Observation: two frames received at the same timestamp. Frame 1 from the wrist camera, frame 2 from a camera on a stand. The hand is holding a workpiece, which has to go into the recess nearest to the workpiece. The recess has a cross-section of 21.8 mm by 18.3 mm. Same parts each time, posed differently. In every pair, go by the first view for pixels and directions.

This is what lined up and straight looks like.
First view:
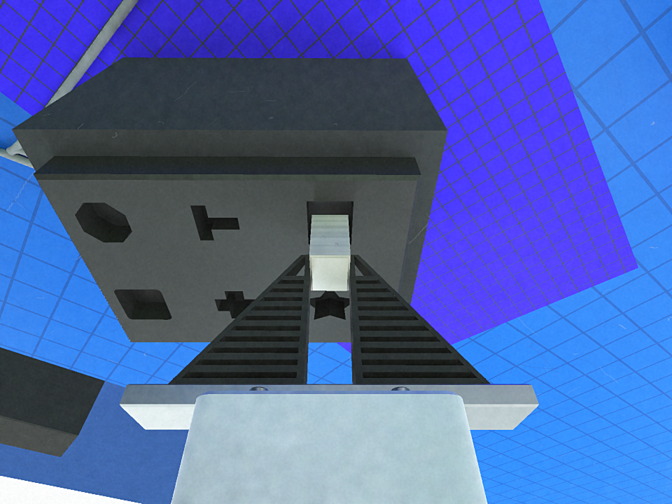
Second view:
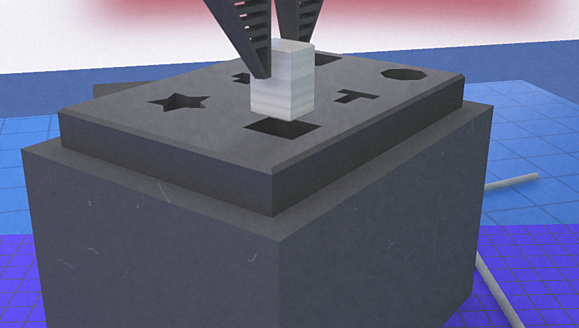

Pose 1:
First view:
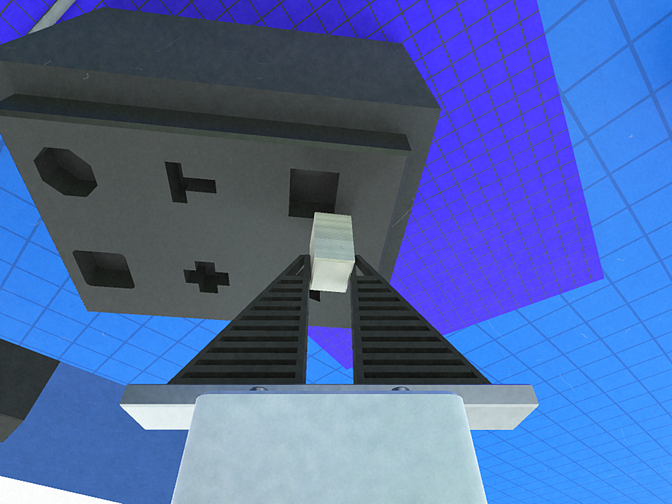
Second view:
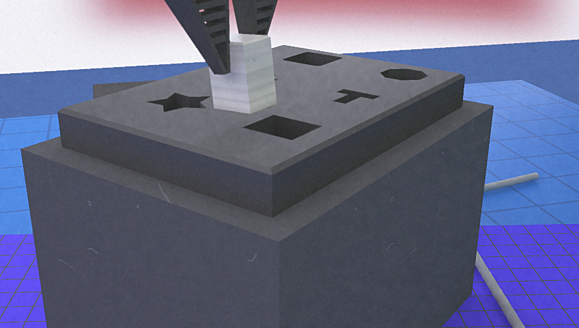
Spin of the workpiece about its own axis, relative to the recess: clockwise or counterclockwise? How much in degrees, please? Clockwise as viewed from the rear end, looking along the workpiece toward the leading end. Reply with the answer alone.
clockwise, 3°
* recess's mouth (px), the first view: (312, 195)
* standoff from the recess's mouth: 7.0 mm

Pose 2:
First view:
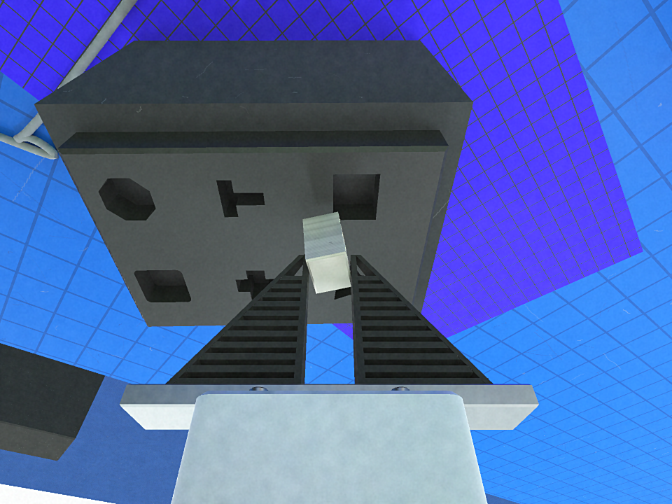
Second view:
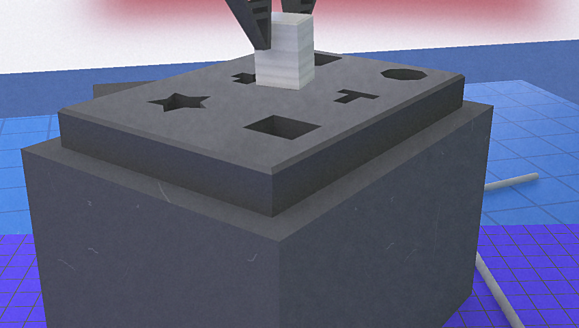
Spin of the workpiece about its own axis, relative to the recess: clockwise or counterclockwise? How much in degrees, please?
counterclockwise, 11°
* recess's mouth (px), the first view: (355, 198)
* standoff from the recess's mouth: 11.7 mm
